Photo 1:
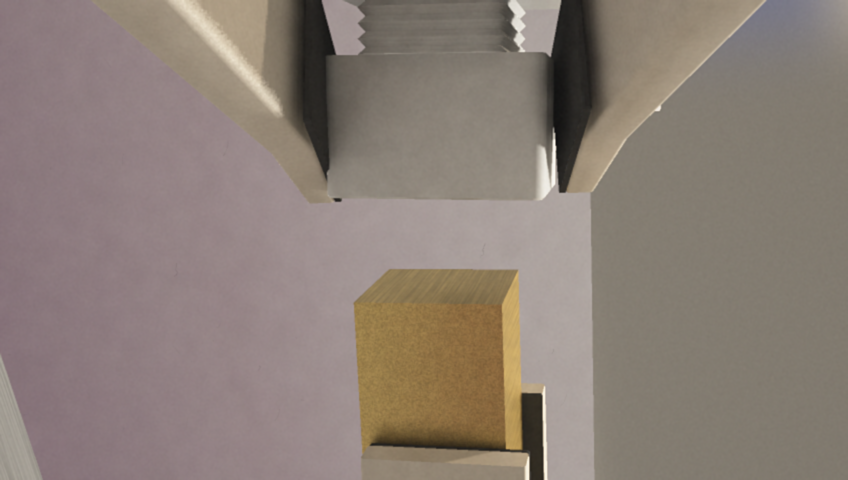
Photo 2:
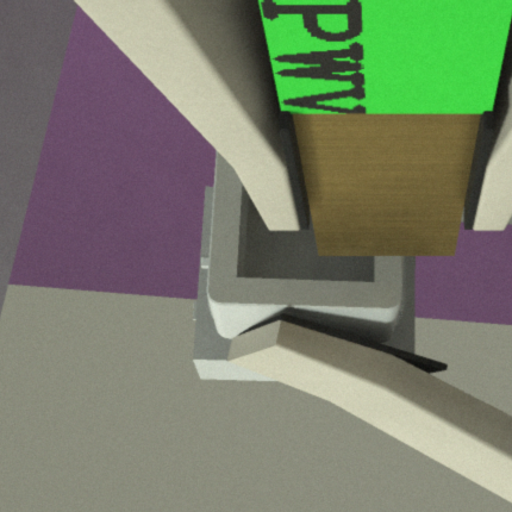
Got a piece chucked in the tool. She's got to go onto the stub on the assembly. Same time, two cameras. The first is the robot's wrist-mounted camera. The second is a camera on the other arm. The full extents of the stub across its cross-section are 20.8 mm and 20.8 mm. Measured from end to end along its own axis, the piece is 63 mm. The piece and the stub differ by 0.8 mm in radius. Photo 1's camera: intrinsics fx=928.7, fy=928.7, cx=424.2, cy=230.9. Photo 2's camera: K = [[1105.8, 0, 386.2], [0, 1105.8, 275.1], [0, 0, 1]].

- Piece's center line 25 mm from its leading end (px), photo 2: [307, 265]
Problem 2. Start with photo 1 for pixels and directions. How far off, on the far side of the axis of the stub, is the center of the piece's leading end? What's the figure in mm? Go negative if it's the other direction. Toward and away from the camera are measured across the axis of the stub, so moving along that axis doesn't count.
13
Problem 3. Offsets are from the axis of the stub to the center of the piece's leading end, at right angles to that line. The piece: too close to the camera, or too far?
Too far
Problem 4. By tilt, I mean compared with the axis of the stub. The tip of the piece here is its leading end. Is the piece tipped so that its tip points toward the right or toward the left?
Its tip points toward the left.
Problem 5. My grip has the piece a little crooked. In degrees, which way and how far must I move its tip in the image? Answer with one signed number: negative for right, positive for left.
-2°
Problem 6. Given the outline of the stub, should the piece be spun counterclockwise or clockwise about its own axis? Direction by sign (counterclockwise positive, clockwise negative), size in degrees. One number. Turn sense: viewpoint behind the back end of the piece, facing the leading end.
-1
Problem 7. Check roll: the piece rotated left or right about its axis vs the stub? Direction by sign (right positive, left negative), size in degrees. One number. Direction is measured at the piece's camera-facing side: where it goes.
1
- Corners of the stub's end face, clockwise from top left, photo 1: [353, 302], [389, 268], [518, 269], [502, 304]
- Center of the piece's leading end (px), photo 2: [308, 215]
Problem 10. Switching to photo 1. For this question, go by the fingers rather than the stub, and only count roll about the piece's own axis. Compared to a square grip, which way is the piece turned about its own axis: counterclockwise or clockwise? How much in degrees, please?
10 degrees clockwise
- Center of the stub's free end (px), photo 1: [440, 285]
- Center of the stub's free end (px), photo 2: [386, 192]
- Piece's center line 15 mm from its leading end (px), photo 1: [449, 95]
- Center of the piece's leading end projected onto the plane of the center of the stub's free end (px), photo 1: [452, 265]
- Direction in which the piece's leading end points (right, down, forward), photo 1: [0.00, 0.99, 0.12]
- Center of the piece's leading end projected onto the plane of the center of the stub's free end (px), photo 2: [302, 188]
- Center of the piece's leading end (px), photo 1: [449, 191]
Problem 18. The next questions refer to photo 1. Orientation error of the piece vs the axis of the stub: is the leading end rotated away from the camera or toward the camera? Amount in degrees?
4 degrees toward
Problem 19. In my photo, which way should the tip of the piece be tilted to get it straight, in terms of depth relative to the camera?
Away from the camera
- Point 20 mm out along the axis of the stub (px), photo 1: [435, 150]
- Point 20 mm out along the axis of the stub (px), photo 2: [386, 235]
